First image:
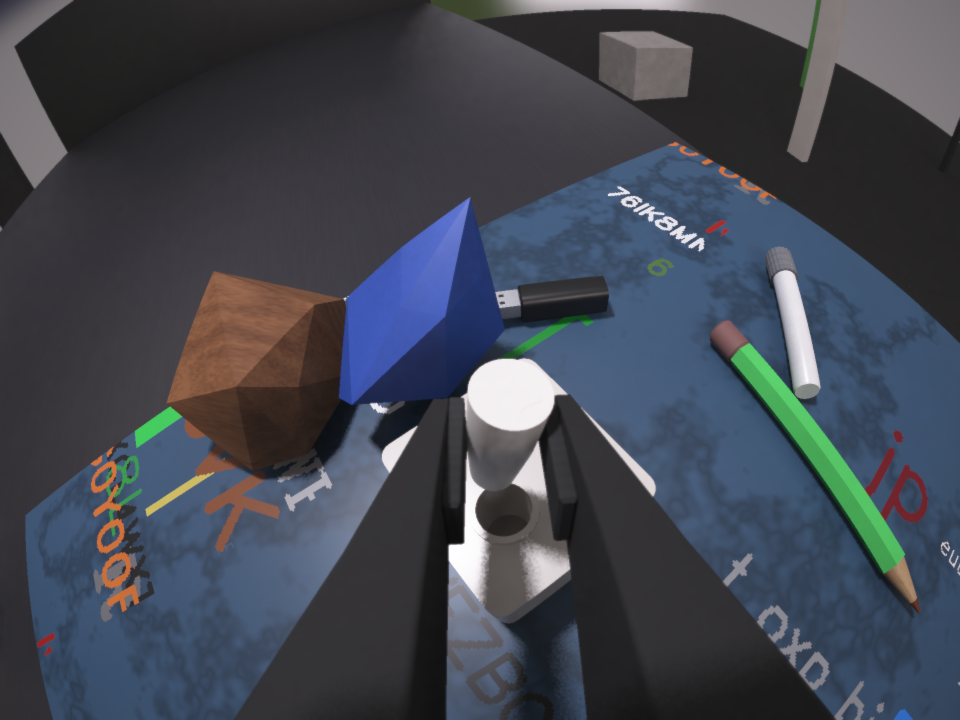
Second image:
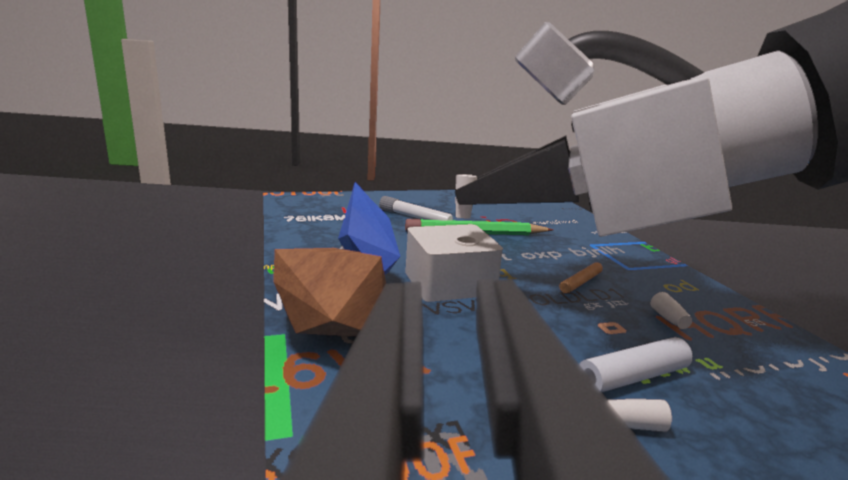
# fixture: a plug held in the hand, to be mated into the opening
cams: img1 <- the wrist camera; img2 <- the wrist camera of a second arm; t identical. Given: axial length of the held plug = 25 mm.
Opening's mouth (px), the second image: (466, 239)
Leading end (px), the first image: (492, 469)
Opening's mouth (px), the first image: (503, 508)
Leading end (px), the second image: (463, 217)

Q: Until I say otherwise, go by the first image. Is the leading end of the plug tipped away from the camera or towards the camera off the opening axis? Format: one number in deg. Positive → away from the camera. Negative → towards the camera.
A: -1
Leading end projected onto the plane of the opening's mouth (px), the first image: (498, 494)
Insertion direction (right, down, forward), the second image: [-0.07, 0.93, 0.36]

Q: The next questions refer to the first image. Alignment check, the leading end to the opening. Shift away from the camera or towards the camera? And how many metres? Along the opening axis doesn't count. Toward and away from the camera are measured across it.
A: 0.0034 m towards

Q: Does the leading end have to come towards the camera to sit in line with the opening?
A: Yes
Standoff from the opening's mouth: 0.0143 m
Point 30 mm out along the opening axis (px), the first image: (491, 449)
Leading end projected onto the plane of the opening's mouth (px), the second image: (461, 239)
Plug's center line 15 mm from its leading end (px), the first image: (502, 428)
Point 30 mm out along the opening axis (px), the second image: (471, 192)

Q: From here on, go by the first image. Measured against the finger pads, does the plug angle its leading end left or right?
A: Left
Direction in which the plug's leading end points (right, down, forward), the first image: [-0.08, 0.63, 0.77]

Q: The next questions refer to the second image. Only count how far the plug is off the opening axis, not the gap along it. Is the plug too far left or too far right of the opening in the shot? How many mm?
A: Left, 3.4 mm

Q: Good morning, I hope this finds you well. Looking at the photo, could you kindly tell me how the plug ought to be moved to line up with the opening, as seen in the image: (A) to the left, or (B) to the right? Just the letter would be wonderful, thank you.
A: B
